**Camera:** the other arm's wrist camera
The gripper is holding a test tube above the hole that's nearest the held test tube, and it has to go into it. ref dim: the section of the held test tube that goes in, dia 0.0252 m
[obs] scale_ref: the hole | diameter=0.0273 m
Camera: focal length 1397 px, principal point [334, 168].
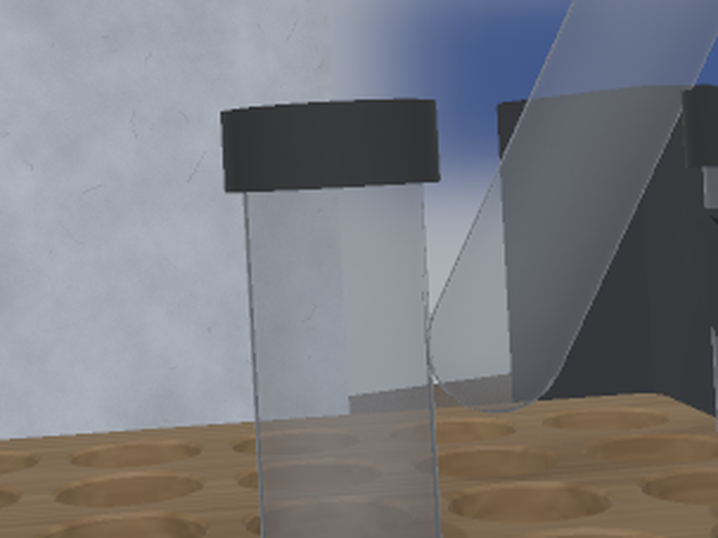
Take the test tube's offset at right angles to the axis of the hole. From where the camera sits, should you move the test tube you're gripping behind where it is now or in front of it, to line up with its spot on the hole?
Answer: Behind
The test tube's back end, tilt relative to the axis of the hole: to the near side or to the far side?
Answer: near side
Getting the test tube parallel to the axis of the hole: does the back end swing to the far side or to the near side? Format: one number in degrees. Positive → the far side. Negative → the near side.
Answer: 7
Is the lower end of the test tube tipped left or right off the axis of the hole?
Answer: left
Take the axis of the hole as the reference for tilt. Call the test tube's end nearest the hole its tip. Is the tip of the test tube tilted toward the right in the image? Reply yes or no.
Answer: no
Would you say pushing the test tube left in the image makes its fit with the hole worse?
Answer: Yes
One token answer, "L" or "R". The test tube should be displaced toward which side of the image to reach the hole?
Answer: R
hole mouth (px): [485, 460]
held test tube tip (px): [467, 403]
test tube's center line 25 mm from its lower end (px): [523, 281]
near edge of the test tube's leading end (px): [466, 406]
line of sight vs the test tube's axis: 75 degrees
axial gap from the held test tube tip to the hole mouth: 13 mm
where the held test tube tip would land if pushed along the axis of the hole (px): [471, 472]
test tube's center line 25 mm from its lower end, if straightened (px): [459, 267]
